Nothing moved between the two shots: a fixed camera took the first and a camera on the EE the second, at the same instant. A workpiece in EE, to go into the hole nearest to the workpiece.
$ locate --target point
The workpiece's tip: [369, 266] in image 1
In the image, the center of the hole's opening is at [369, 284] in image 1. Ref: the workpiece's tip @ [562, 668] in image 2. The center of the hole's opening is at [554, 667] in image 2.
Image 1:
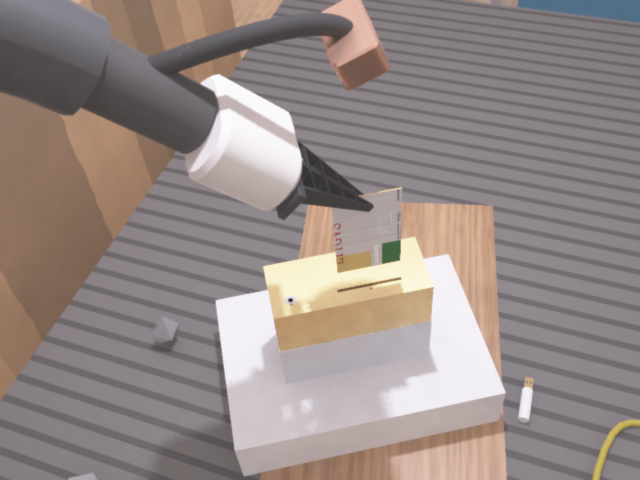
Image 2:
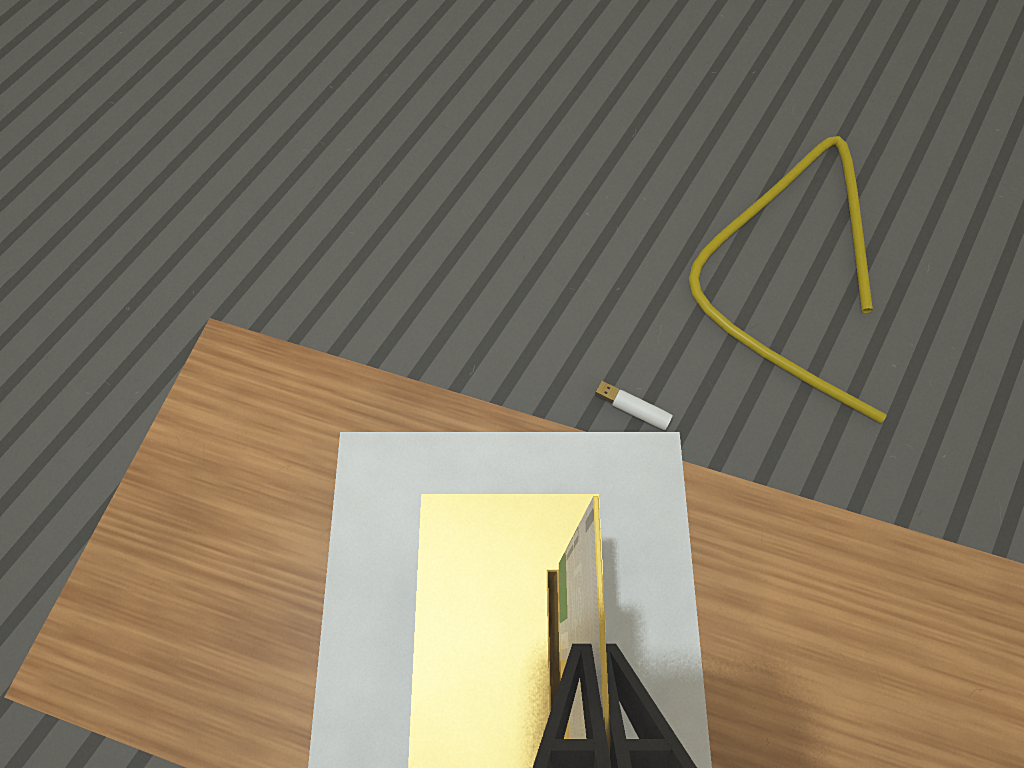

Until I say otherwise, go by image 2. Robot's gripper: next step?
It's lined up and straight, so guide it straight in.
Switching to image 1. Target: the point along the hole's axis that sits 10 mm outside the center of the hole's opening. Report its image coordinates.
[369, 277]
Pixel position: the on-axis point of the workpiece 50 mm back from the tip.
[367, 226]
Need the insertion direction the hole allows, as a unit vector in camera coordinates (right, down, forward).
[0.07, 0.65, 0.75]
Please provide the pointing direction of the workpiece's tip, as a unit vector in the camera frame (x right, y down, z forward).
[0.07, 0.65, 0.75]
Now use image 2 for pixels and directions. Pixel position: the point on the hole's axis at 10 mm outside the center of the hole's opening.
[557, 667]
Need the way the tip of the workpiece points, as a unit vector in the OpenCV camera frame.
[0.00, 0.37, 0.93]
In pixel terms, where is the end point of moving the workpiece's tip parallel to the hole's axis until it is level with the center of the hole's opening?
[556, 667]
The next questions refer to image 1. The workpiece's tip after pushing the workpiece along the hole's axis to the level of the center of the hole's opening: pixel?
[369, 284]
